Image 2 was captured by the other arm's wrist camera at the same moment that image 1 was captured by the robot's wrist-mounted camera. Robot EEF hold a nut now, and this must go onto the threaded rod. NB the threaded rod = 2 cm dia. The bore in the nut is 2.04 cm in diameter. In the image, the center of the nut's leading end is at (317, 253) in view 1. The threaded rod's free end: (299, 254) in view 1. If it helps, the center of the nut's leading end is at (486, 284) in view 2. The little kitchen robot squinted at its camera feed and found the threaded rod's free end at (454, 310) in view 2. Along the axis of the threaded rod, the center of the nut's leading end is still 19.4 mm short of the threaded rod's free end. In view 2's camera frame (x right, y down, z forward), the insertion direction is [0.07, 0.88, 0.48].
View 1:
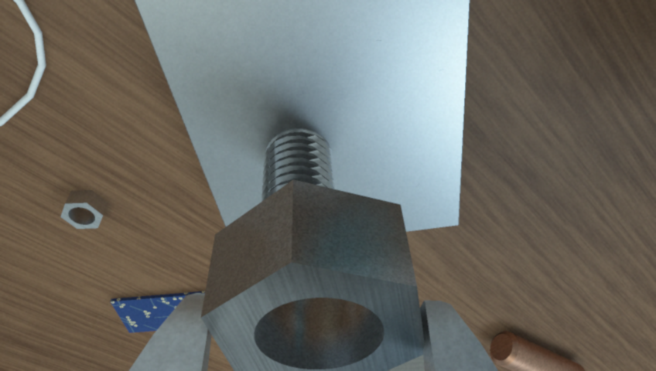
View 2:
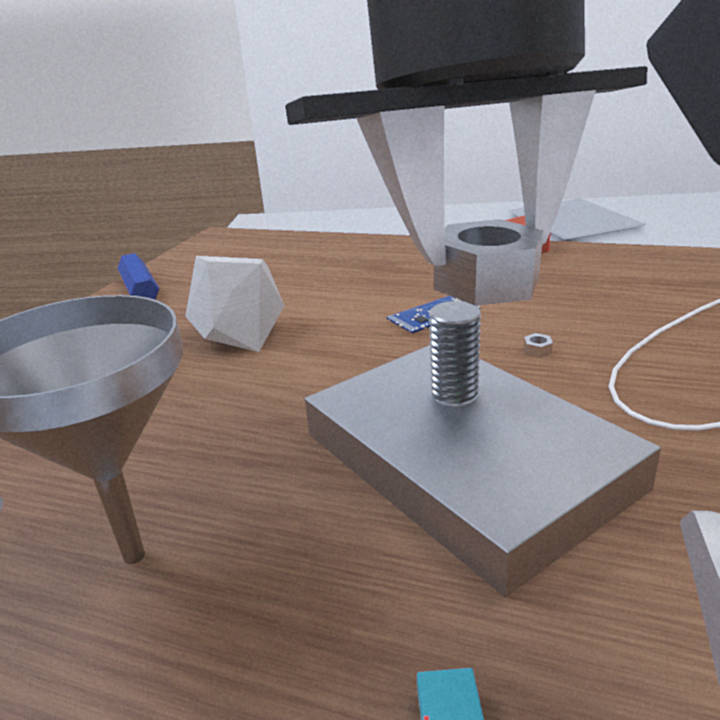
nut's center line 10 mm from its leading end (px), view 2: (487, 256)
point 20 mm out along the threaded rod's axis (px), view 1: (300, 328)
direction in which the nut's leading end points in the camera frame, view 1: [-0.03, -0.66, 0.75]
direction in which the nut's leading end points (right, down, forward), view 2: [0.05, 0.87, 0.49]
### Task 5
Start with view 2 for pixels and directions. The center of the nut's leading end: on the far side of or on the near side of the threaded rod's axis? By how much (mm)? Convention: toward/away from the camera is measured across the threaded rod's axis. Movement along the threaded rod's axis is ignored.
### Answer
21.3 mm to the near side
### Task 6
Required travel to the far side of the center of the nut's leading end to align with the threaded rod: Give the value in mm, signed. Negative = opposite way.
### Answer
+21.3
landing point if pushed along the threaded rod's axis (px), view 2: (485, 335)
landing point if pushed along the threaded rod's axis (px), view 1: (314, 180)
